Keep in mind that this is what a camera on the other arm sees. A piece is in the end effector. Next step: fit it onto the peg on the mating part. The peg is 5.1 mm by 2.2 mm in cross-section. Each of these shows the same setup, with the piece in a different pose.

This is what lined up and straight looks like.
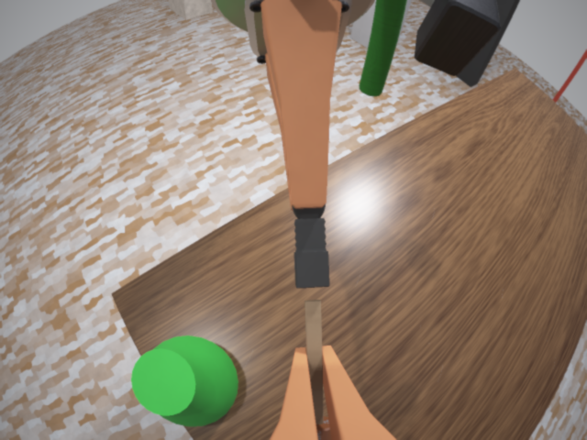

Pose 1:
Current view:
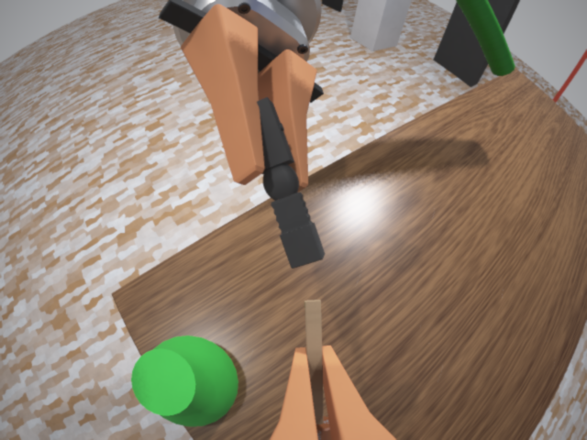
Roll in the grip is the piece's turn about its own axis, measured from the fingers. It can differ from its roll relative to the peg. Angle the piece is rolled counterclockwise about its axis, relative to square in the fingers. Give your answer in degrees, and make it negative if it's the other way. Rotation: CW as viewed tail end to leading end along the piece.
27
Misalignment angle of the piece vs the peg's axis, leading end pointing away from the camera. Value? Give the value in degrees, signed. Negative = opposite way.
6
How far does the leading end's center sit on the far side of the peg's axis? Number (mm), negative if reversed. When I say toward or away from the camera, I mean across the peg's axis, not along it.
-1
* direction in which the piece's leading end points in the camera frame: [0.33, 0.94, 0.02]

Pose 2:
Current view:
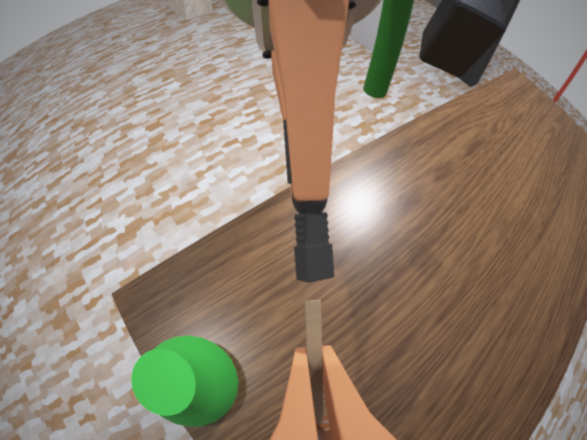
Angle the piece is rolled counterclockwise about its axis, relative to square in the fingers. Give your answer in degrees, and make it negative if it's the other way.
28
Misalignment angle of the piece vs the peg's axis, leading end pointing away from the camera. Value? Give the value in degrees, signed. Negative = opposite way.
4
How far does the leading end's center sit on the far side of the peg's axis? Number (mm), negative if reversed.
2
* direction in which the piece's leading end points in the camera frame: [0.07, 1.00, 0.00]

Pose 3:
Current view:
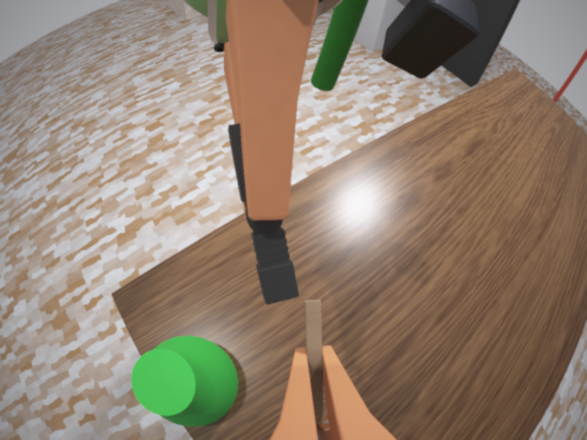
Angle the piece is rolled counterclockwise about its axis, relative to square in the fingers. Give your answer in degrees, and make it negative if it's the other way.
-1
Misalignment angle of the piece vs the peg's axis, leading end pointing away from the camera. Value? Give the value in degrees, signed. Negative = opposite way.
15
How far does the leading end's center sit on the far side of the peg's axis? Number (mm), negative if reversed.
-2
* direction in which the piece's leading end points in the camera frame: [0.17, 0.97, 0.19]

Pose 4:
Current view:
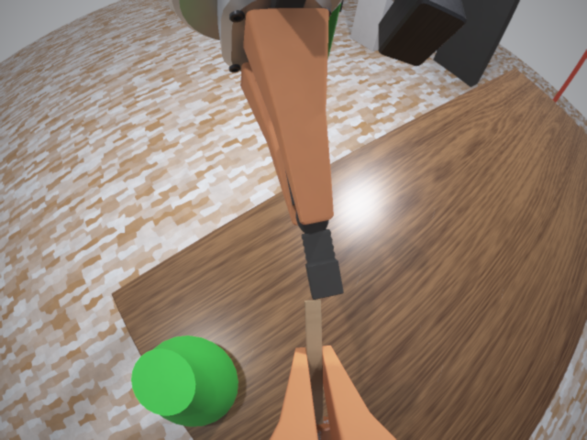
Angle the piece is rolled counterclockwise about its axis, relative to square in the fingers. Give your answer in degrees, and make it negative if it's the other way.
-10
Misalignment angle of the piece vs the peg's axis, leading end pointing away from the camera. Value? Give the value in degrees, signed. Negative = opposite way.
5
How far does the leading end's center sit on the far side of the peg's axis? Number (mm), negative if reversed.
4
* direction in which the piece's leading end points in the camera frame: [0.19, 0.98, 0.00]

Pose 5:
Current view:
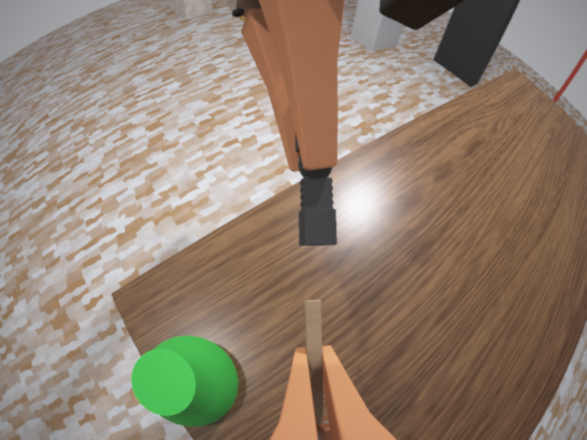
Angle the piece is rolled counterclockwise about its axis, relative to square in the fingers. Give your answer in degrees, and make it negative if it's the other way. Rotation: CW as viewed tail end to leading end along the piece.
-5
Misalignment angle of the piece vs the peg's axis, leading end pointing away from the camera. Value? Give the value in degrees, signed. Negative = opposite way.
-2
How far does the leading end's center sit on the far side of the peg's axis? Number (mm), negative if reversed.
-1
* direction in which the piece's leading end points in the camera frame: [0.02, 1.00, -0.10]

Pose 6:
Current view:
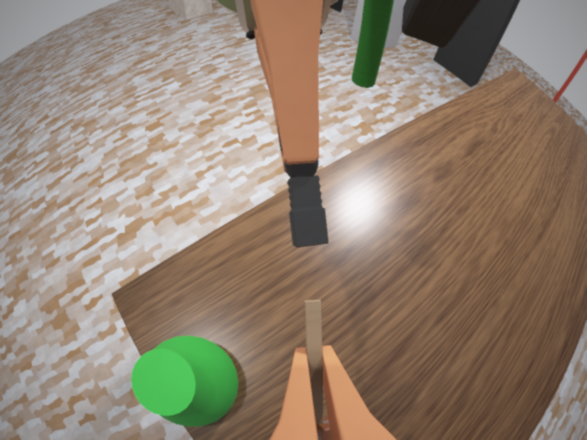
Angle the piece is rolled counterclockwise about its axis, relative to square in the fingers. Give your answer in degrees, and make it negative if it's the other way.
6
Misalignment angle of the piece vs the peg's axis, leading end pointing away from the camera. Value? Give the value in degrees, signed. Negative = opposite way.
6
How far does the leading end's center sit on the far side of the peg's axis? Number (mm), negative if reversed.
0
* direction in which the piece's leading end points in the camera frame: [0.11, 0.99, 0.03]
